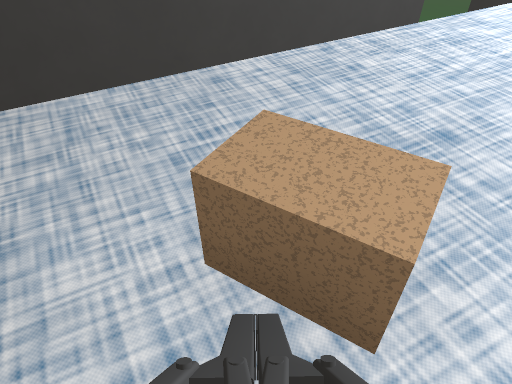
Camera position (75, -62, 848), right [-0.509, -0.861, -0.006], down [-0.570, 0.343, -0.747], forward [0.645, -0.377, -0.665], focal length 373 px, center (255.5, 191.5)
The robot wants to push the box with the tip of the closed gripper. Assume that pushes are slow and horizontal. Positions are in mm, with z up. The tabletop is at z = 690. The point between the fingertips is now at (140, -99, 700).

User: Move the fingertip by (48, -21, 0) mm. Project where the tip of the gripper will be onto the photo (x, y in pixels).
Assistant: (243, 240)

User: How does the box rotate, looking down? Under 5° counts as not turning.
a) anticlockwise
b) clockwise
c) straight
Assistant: b

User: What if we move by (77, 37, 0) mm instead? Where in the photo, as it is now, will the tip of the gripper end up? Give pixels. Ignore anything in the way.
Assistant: (116, 249)

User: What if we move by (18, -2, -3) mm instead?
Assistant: (240, 305)
